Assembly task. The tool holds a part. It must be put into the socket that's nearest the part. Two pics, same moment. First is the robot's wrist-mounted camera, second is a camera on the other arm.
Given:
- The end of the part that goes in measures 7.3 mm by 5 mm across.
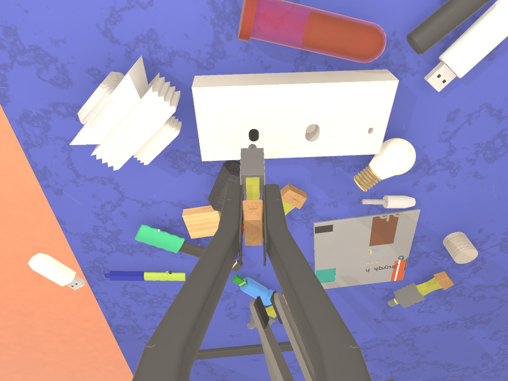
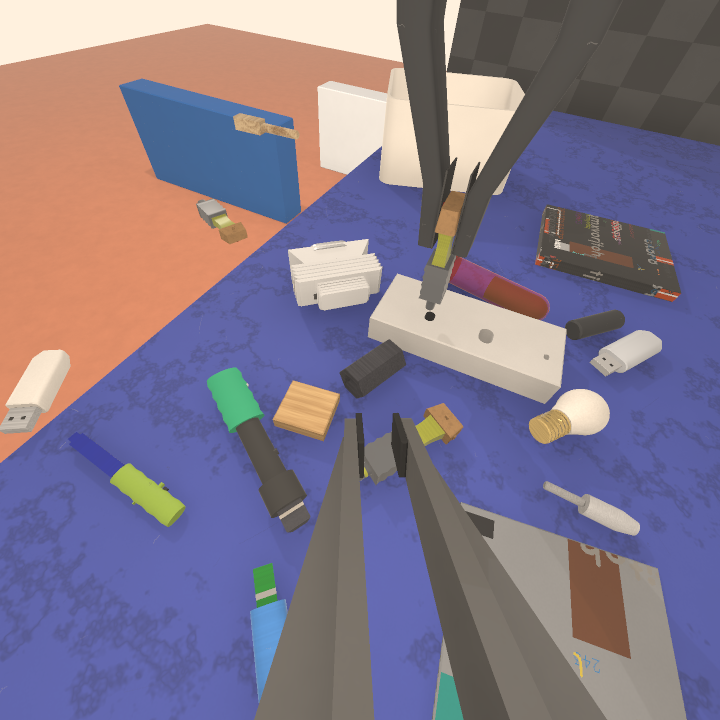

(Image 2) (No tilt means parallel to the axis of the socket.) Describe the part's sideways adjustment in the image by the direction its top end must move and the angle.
Right, 2.5°

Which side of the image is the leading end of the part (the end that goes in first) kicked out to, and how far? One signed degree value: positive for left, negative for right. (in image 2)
-2.5°

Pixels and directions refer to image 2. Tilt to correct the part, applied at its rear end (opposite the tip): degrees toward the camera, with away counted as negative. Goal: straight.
-2.2°

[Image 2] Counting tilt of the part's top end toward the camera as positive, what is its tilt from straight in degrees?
2.2°

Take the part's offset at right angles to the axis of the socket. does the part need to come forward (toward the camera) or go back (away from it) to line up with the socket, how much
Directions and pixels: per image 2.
back, 2.8 mm

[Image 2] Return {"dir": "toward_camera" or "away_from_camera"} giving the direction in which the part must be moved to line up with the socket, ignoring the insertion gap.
{"dir": "away_from_camera"}

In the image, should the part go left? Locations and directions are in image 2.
No

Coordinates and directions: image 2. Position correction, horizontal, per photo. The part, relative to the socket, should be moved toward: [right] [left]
Right
